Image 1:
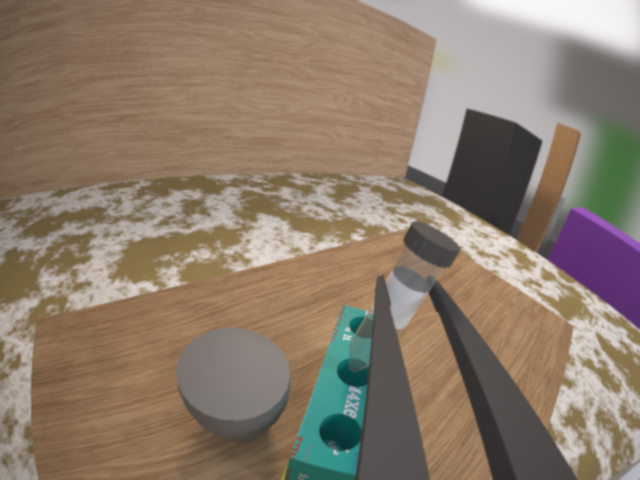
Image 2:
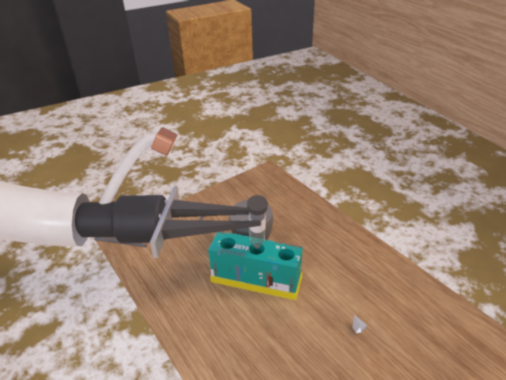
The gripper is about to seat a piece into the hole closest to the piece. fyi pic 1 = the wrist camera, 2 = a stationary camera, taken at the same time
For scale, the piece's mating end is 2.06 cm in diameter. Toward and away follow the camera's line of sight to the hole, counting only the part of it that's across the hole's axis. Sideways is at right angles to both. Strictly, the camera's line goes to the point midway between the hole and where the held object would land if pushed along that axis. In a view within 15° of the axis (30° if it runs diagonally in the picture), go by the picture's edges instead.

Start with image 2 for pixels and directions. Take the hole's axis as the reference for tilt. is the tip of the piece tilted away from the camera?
yes
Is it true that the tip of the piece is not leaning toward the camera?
Yes
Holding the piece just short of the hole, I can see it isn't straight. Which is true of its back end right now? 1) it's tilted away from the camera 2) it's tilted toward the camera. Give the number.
2
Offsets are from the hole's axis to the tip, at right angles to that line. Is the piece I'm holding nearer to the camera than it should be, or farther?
It's farther than it should be.
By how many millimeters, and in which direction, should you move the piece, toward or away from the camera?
2 mm toward the camera
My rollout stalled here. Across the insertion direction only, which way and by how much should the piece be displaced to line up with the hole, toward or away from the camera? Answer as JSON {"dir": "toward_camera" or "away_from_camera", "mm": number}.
{"dir": "toward_camera", "mm": 2}
